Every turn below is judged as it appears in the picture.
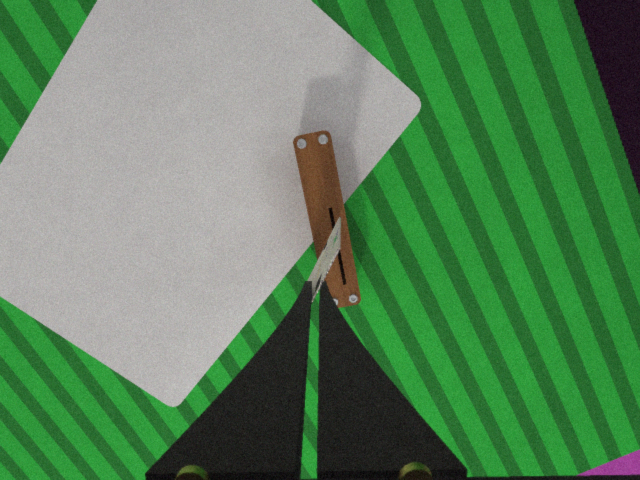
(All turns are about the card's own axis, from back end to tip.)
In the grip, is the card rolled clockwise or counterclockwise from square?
clockwise
